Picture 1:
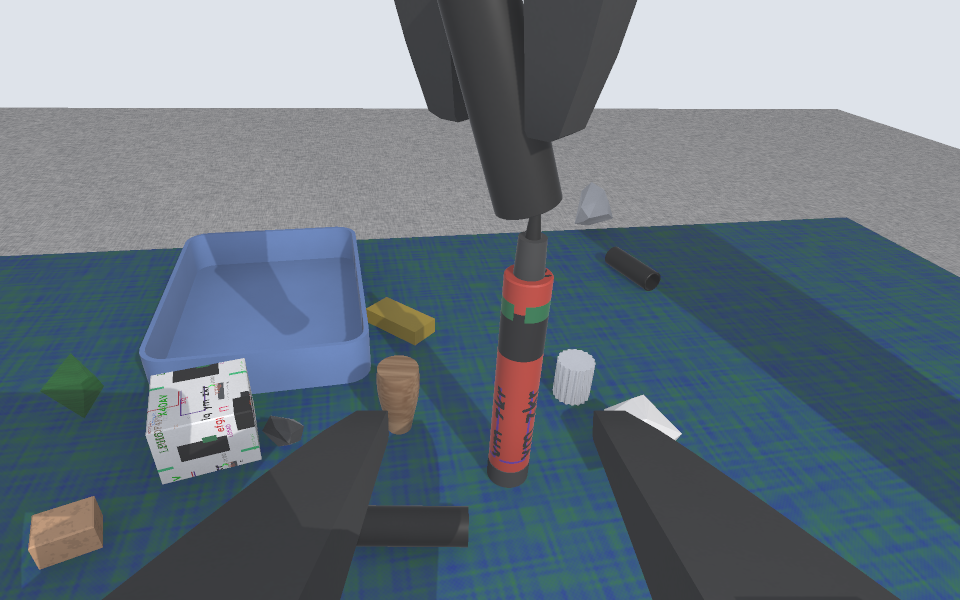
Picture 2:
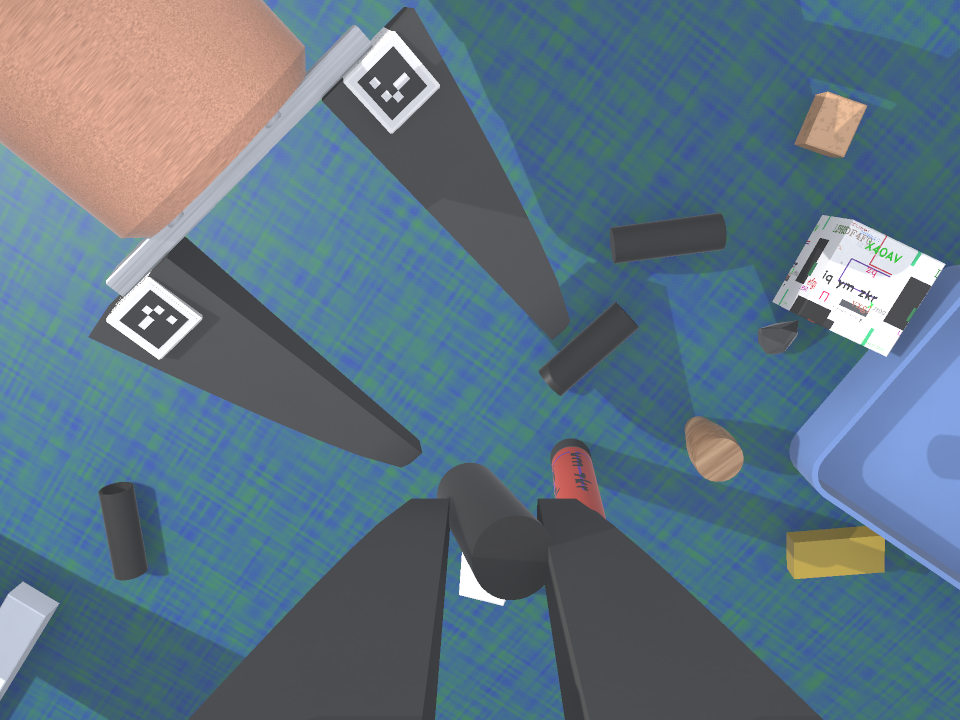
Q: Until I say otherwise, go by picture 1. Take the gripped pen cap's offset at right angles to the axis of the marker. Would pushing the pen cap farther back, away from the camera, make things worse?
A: No

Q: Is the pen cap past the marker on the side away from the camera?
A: No

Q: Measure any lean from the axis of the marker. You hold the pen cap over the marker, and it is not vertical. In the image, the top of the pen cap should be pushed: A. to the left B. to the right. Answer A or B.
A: B

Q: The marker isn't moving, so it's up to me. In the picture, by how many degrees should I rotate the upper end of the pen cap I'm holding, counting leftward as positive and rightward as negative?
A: -18°

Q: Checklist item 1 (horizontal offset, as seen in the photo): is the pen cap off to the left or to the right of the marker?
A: Left

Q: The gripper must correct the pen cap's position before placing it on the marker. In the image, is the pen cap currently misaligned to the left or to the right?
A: To the left

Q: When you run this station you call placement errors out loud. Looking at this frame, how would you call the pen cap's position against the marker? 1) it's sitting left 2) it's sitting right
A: 1
